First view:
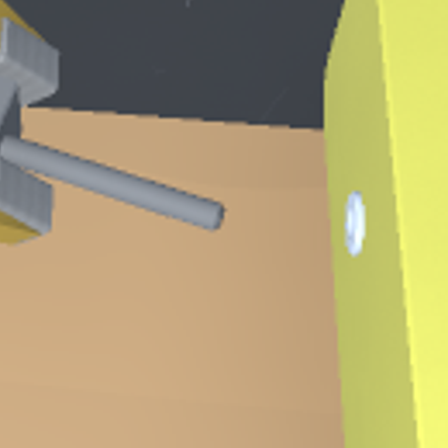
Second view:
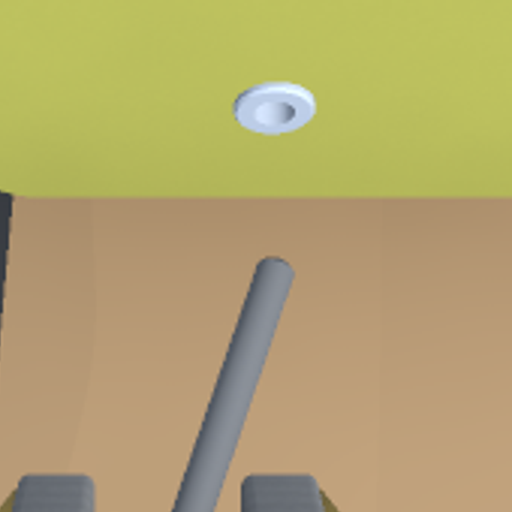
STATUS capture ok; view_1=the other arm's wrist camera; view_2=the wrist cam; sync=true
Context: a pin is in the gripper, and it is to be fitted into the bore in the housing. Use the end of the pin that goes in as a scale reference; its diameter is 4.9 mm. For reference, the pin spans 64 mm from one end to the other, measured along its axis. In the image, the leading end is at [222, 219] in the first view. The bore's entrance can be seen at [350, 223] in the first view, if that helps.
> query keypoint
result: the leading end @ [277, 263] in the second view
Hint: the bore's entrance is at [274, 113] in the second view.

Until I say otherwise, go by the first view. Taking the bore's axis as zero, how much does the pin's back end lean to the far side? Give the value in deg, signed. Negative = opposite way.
9

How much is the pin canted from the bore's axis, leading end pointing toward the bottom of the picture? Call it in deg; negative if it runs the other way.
16

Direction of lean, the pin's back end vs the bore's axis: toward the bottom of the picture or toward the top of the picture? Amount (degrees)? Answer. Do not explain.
Up, 16 degrees

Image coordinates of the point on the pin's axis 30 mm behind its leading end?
[54, 163]

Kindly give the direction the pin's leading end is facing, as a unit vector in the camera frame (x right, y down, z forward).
[0.93, 0.29, -0.21]

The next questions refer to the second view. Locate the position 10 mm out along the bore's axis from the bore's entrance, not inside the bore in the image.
[275, 182]

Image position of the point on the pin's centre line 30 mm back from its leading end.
[203, 479]

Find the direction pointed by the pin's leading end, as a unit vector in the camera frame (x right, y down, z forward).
[0.32, -0.92, 0.22]

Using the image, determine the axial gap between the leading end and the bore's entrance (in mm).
21.3 mm

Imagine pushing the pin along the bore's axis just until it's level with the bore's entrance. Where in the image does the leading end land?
[274, 113]

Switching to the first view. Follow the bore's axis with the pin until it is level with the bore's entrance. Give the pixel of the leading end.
[350, 223]
